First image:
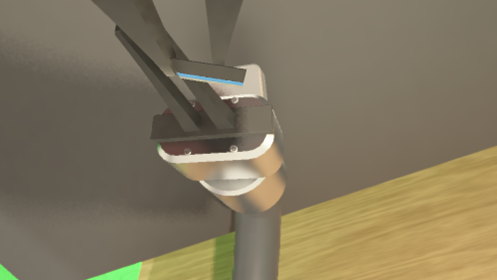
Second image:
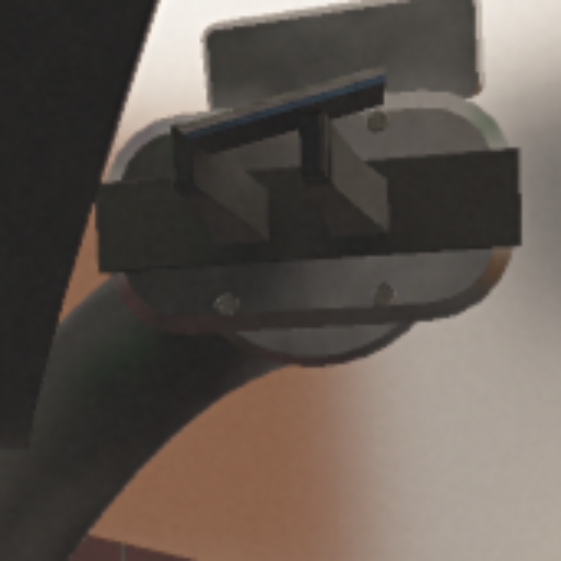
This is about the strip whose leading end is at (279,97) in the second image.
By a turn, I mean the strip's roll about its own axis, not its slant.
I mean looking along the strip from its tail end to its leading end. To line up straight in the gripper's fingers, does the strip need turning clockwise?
no
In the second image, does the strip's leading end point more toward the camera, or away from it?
toward
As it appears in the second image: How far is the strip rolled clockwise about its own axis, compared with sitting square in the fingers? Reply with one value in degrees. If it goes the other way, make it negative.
-11
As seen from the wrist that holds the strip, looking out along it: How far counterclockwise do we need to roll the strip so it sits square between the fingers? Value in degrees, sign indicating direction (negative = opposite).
11
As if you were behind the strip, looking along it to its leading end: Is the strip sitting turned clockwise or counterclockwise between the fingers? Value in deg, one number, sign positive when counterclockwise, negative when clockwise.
-11
